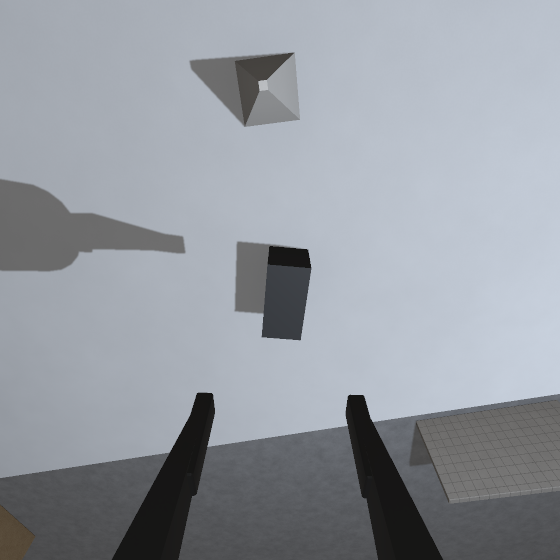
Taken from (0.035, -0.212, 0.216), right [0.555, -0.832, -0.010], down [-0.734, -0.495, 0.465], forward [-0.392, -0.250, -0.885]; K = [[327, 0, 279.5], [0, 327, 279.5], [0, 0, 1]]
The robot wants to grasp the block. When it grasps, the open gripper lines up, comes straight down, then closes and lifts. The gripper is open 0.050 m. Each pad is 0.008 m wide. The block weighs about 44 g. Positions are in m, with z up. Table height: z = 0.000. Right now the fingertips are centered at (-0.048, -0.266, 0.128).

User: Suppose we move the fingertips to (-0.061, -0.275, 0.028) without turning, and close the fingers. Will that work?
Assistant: Yes.

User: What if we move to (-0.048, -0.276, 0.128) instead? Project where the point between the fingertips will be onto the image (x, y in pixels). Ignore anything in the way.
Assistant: (302, 414)

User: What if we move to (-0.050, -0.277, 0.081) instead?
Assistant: (297, 341)
